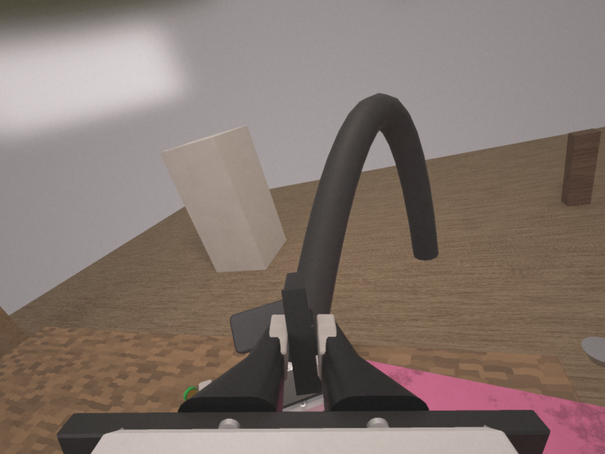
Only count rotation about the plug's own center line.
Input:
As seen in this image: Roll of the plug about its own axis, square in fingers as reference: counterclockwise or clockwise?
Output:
counterclockwise

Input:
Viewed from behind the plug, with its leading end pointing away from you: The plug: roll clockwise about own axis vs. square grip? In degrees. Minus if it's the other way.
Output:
-7

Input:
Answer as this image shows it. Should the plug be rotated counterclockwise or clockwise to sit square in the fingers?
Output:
clockwise
